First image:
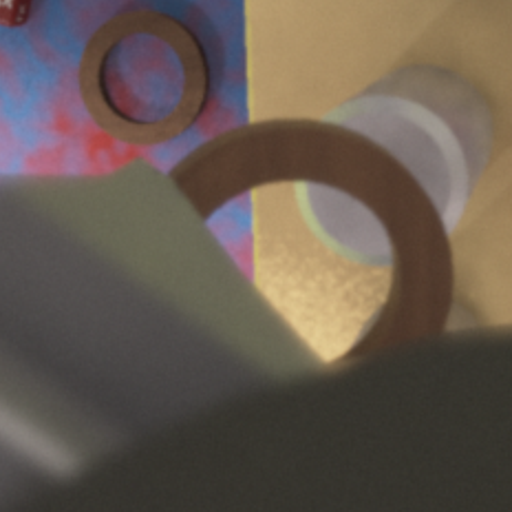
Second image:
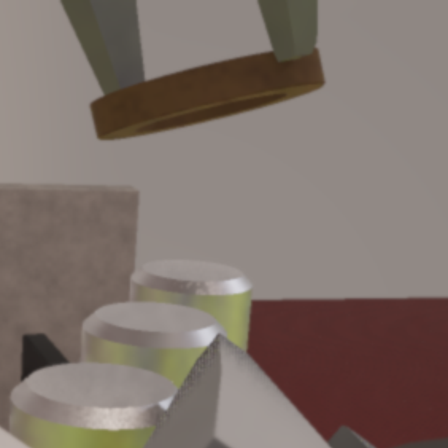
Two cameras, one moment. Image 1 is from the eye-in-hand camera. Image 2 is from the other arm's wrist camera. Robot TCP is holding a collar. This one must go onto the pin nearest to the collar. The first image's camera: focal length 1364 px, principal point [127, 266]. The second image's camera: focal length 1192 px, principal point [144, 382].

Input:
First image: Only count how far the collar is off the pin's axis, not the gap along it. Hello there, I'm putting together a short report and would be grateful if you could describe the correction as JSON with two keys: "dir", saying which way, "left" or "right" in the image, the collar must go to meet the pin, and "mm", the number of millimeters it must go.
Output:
{"dir": "right", "mm": 5}
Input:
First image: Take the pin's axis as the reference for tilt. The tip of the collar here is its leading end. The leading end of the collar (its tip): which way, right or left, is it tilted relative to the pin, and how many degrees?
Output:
Left, 18.4°
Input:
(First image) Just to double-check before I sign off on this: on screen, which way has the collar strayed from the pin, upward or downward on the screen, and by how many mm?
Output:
Downward, 5 mm
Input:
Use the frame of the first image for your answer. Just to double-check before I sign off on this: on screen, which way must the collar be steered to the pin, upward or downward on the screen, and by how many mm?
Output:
Upward, 5 mm
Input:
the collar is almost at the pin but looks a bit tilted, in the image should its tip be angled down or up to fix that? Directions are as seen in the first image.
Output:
its tip should be angled down.
